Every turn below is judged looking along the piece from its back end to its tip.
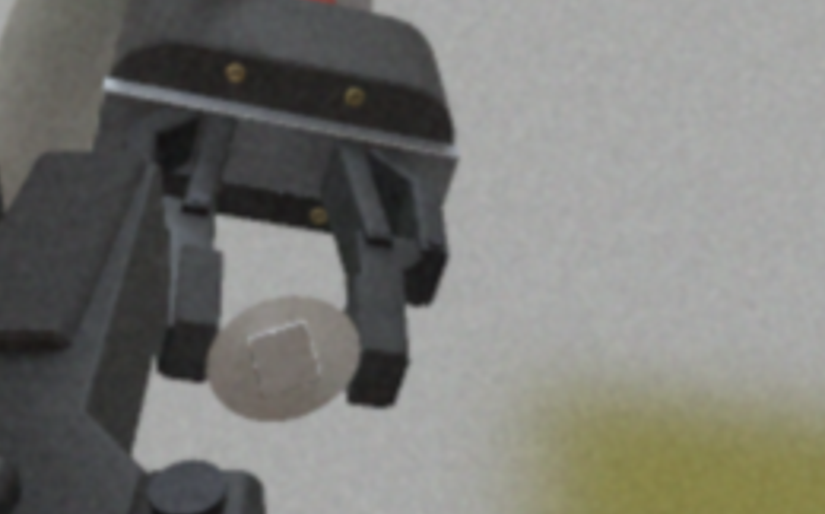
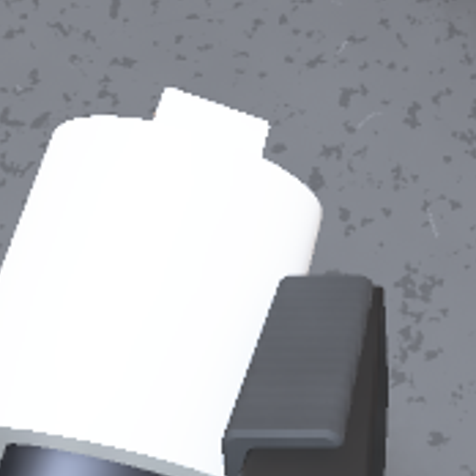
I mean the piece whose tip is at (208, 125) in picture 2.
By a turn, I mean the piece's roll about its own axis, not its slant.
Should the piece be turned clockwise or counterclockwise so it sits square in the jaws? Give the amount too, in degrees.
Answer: Counterclockwise, 26°
